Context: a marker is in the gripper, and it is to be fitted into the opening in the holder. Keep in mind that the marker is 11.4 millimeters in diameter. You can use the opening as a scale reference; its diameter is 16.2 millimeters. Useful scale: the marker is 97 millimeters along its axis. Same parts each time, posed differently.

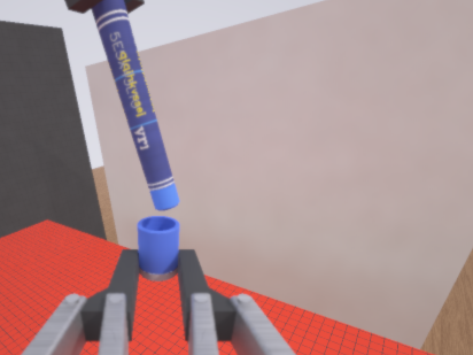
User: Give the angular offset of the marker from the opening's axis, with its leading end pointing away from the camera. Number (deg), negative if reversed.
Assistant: -4

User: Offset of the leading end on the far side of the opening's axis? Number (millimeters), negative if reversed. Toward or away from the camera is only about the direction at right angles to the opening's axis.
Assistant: -2.4

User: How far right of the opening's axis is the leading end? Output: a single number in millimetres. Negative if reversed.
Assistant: 4.3
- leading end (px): (167, 206)

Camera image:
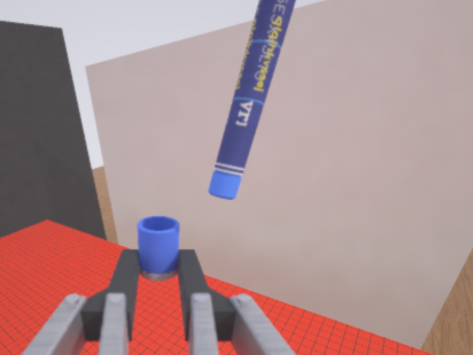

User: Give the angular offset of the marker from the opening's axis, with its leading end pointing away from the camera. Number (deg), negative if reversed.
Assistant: -9

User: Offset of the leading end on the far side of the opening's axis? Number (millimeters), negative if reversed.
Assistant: -7.2

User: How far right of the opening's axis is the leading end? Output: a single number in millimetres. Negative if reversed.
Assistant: 26.5
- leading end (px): (221, 196)

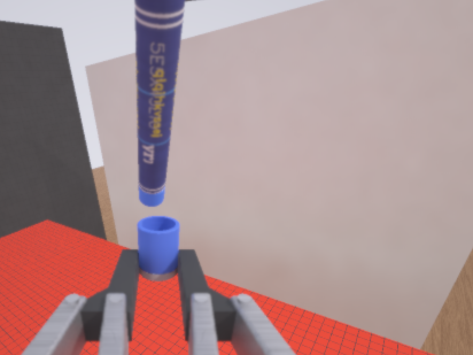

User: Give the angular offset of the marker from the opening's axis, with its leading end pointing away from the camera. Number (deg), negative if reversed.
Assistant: 33

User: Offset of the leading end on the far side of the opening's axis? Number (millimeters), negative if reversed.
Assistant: 1.4

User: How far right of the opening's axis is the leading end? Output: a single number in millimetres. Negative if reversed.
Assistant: -3.2
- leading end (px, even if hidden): (151, 198)

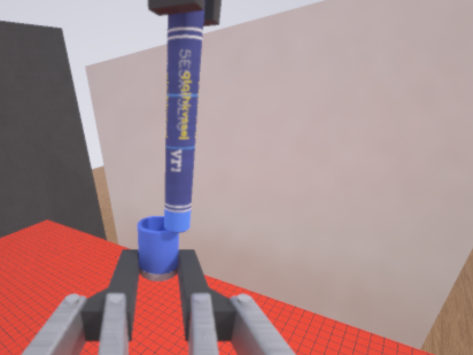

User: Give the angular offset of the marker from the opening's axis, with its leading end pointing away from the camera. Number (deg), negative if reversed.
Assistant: 0

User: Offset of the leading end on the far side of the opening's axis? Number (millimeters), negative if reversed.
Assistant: -6.7

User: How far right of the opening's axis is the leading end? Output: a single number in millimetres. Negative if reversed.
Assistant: 8.5
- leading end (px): (176, 228)

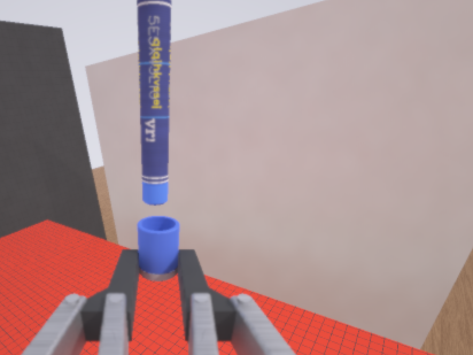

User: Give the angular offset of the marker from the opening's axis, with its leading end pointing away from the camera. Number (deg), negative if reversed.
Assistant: 0

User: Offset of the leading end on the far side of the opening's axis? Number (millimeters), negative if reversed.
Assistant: 0.6

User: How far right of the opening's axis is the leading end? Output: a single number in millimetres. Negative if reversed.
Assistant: -1.5
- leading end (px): (155, 201)

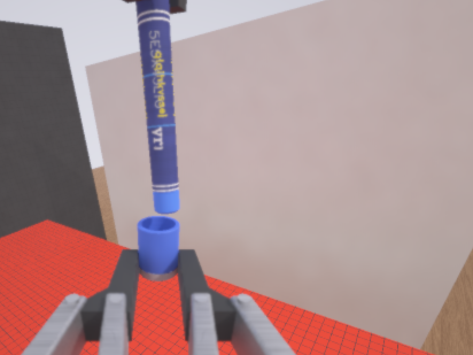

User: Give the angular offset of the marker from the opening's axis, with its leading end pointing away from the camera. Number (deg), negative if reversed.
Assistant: -6

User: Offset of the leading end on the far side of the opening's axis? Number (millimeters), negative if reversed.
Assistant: -2.8

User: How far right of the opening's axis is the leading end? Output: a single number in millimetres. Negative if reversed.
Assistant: 4.0
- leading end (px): (167, 211)

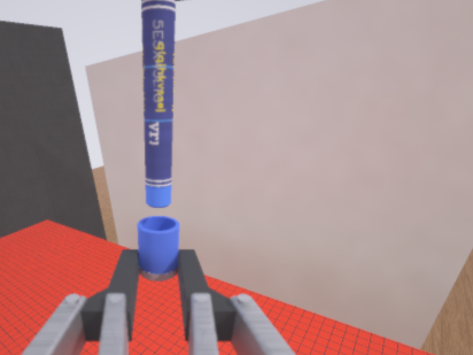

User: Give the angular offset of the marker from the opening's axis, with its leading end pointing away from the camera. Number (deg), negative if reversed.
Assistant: 0

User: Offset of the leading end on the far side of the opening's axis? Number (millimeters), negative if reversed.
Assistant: 0.0

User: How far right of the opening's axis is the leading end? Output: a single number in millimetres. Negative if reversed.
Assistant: 0.0
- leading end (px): (158, 204)

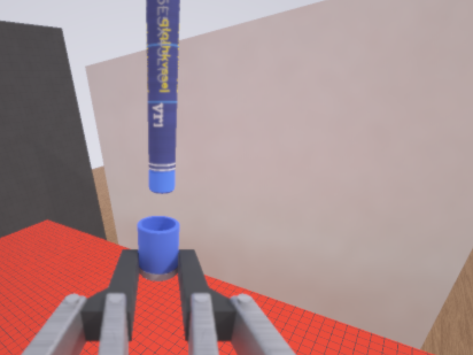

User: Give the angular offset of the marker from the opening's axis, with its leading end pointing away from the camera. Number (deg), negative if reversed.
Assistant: 0

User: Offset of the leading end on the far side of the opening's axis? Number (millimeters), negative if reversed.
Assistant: 0.7

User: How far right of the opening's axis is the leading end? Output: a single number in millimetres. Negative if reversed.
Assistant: 1.5
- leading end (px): (161, 190)
